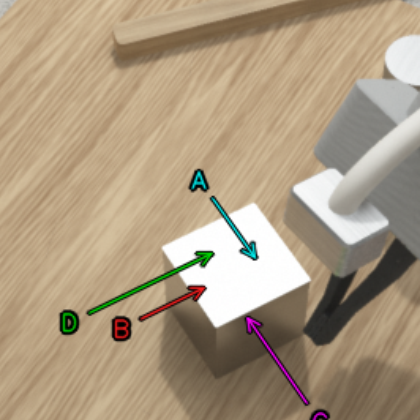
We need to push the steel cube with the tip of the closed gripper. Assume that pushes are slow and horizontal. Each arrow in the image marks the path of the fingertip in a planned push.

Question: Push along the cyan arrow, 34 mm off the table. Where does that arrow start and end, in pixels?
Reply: From [212, 198] to [254, 257]

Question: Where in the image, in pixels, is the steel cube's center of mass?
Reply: [235, 292]

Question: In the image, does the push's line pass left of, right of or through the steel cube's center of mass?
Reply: Right of it

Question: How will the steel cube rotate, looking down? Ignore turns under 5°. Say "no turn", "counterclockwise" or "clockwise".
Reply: clockwise
